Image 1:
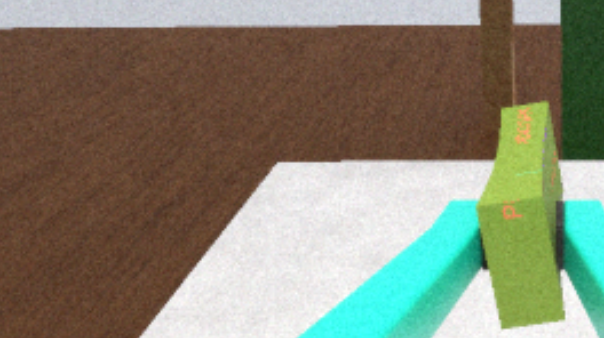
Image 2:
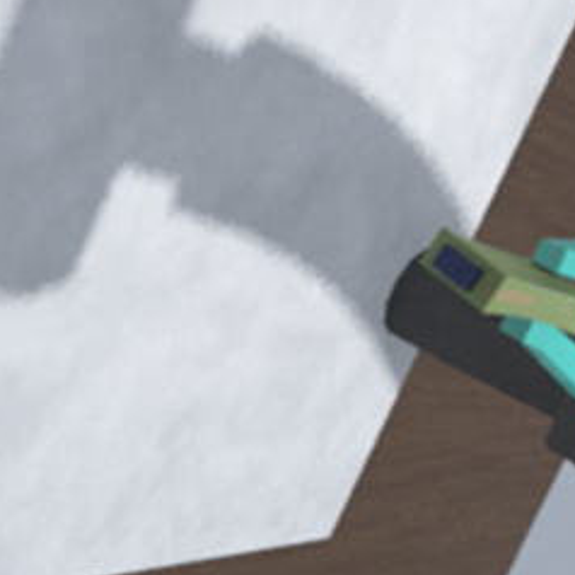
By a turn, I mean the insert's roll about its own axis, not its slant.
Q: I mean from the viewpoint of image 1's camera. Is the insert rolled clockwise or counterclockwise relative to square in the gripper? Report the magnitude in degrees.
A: counterclockwise, 9.3°
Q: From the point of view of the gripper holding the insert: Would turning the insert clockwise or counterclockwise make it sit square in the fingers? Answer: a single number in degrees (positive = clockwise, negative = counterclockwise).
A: 9.3
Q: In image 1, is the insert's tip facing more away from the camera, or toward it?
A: away
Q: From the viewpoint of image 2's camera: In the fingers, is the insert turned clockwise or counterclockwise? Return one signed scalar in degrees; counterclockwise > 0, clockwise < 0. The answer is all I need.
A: -9.3
